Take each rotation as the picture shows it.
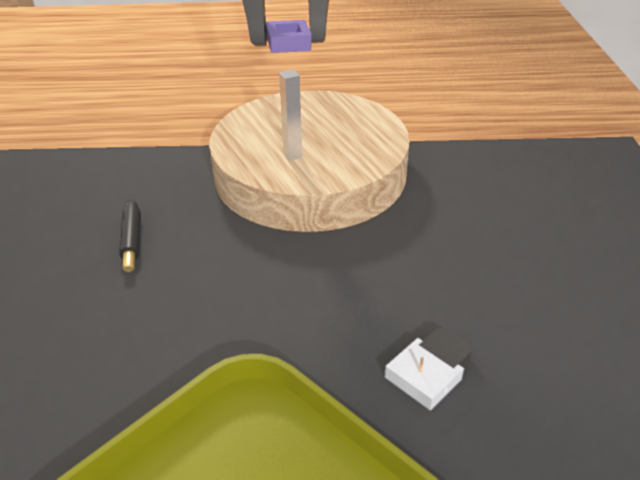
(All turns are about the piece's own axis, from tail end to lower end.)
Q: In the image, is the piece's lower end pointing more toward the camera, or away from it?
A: Away
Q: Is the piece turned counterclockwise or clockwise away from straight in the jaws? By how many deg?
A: Counterclockwise, 13 degrees
